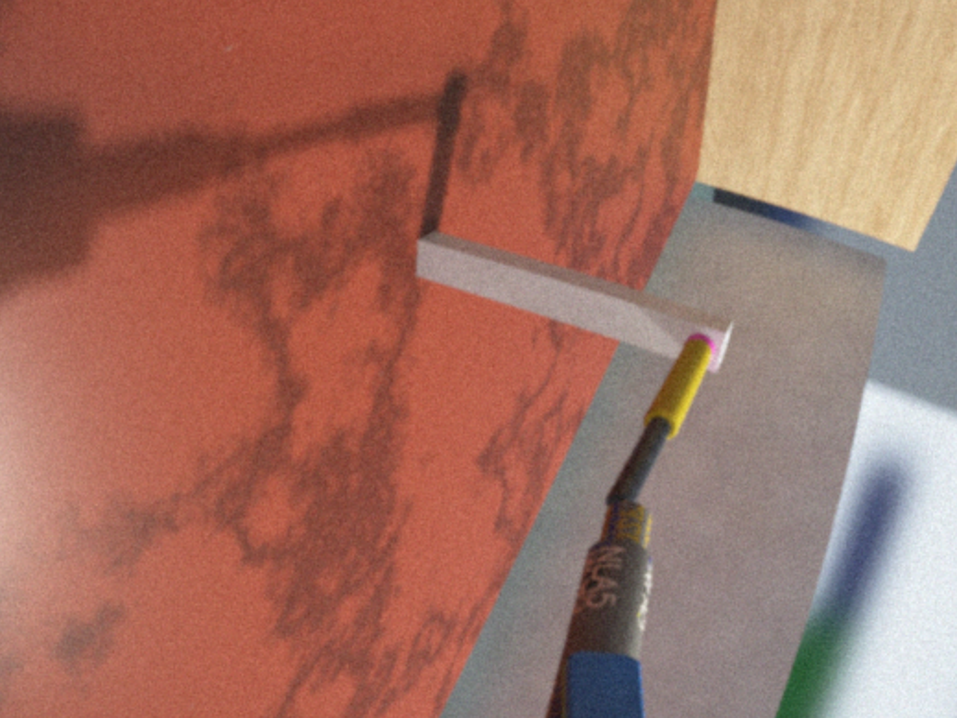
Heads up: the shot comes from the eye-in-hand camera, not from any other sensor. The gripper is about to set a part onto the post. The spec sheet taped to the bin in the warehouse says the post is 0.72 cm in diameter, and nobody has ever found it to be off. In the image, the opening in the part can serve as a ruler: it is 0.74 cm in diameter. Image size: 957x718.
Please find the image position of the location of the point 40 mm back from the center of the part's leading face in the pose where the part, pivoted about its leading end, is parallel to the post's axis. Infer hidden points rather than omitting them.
(567, 633)
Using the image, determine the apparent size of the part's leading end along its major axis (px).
46 px
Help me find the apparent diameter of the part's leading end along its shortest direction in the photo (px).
33 px
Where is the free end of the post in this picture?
(618, 505)
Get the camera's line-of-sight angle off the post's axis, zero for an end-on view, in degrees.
42°
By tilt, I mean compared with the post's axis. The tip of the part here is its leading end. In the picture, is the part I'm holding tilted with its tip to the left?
Yes
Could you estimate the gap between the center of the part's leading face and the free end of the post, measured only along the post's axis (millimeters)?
1.2 mm
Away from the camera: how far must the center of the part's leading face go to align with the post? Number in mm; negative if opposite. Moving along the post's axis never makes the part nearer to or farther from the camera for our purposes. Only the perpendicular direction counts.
-0.8
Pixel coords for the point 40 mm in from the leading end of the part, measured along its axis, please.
(602, 647)
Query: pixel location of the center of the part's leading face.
(628, 516)
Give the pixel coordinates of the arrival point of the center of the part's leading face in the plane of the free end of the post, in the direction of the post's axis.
(629, 513)
